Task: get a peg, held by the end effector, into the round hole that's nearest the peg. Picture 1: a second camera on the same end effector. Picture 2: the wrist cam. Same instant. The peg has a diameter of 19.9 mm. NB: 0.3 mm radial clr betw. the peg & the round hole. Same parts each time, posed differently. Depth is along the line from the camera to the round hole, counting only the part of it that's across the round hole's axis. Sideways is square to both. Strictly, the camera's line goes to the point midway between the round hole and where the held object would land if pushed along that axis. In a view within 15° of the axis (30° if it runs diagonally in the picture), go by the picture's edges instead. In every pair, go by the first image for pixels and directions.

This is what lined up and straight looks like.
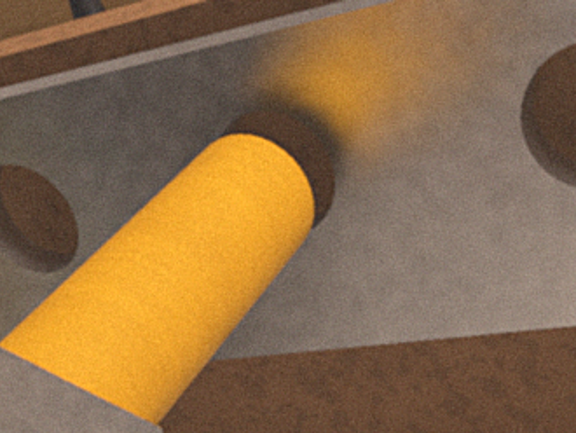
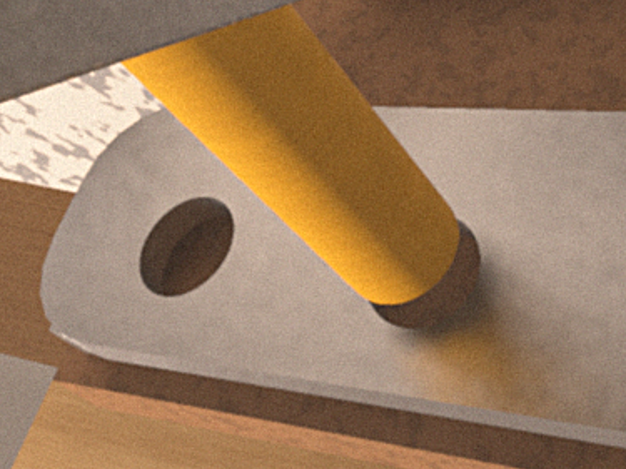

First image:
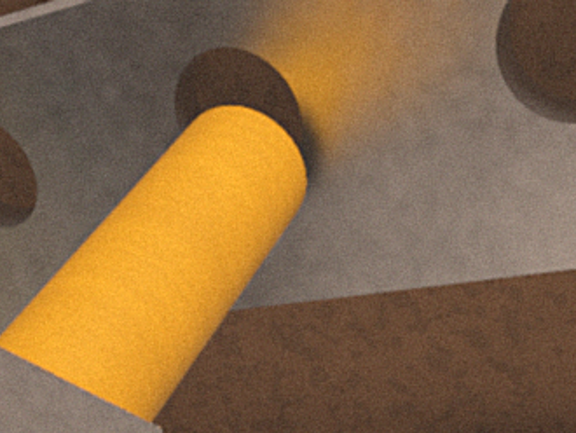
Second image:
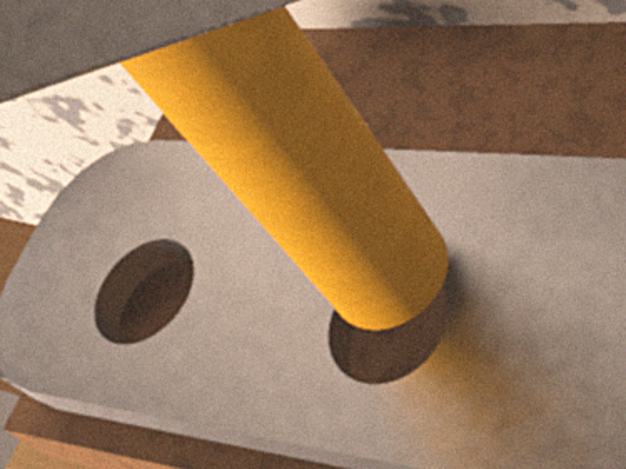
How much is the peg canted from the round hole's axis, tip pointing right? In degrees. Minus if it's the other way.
-2

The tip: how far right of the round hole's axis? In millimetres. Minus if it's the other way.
5.7
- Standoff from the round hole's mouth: 4.0 mm

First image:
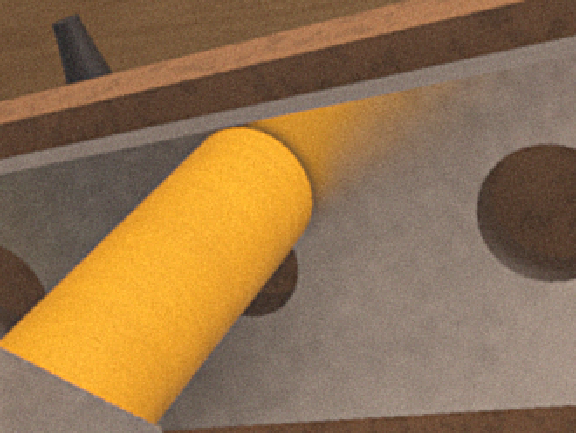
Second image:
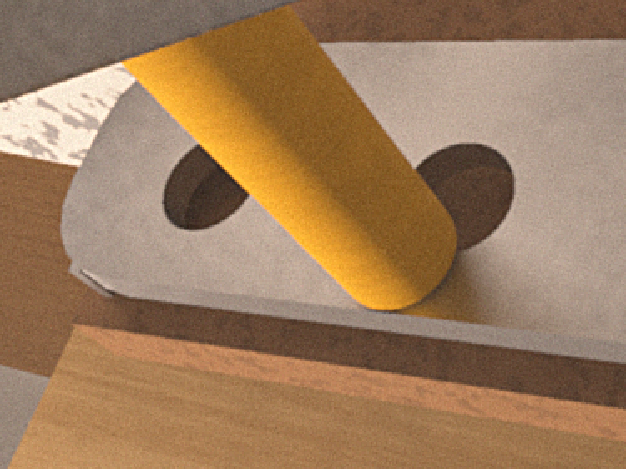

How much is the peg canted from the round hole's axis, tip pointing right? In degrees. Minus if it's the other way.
0
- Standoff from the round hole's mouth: 0.8 mm

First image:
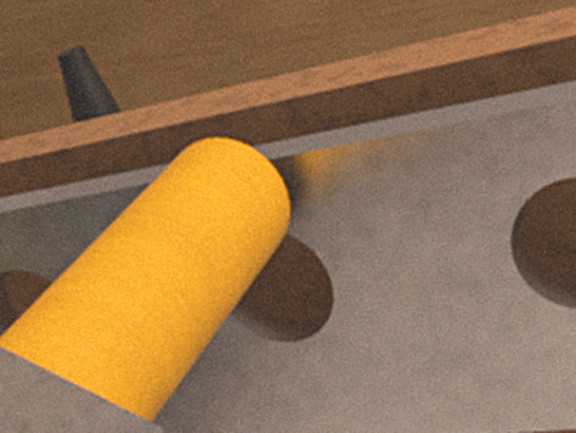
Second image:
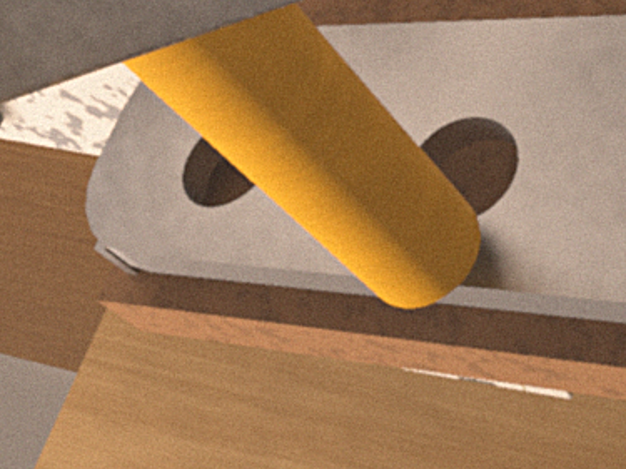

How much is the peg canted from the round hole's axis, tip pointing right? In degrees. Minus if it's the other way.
-1

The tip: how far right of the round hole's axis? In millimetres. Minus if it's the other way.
-14.0
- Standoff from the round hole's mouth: 4.6 mm

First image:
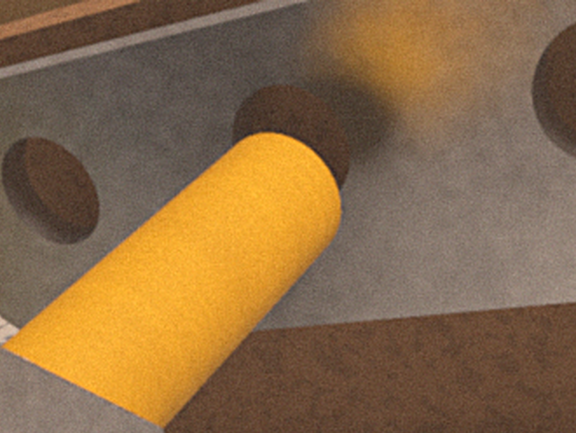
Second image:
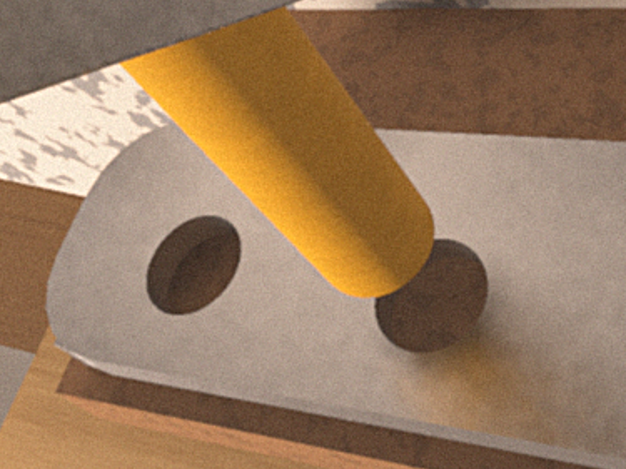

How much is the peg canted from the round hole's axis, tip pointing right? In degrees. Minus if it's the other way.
1

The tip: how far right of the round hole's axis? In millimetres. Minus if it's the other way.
4.1
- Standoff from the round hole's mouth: 14.8 mm

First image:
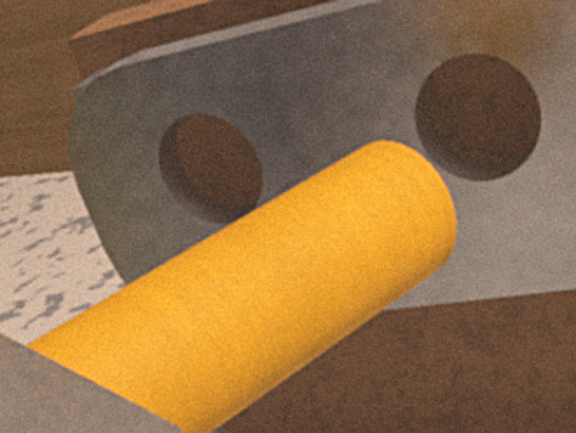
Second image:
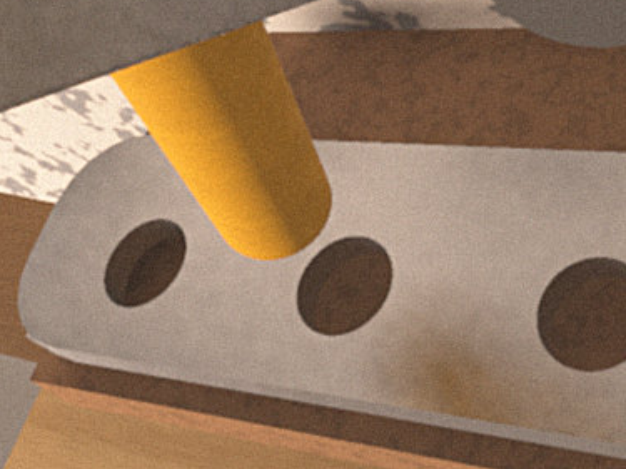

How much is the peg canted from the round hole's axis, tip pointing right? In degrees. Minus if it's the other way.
20

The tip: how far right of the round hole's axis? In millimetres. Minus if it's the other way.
-2.7
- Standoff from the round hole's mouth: 31.9 mm
